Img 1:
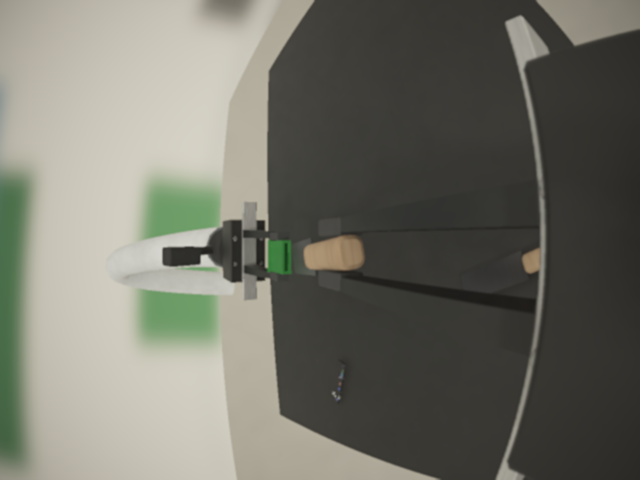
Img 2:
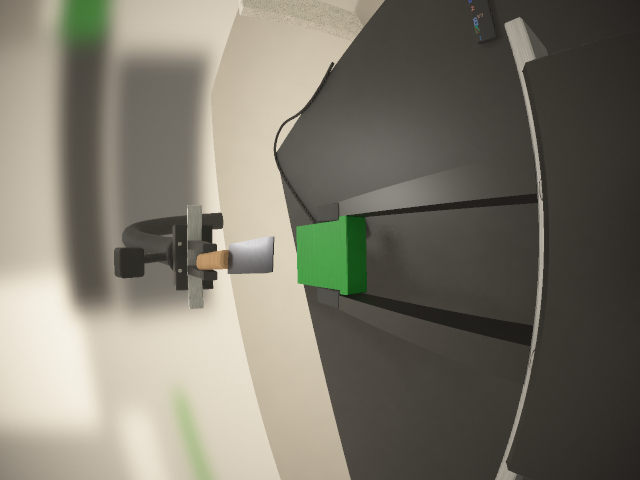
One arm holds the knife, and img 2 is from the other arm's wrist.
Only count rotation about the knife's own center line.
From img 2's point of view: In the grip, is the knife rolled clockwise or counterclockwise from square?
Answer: clockwise
